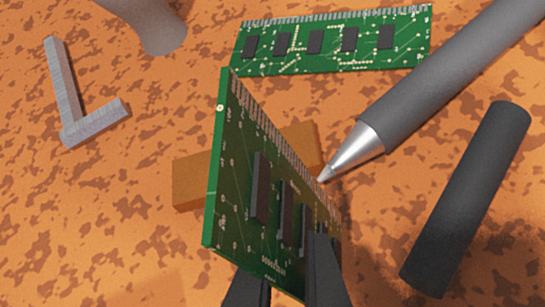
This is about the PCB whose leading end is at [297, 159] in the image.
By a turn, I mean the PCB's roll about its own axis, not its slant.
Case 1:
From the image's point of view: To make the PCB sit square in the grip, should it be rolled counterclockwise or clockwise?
clockwise

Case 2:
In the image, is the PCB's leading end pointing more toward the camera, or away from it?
away
